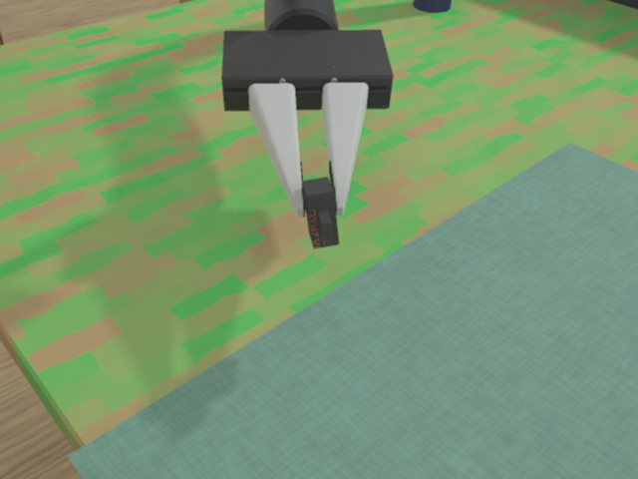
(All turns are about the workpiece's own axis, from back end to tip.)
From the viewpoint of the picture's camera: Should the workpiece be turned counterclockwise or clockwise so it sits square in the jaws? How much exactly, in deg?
clockwise, 6.7 degrees

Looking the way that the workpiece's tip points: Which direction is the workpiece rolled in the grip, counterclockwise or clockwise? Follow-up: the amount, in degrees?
clockwise, 6.7 degrees

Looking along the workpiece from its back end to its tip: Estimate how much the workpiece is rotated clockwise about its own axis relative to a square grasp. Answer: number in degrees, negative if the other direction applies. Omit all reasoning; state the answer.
+6.7

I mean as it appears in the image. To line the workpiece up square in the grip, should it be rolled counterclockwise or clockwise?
clockwise
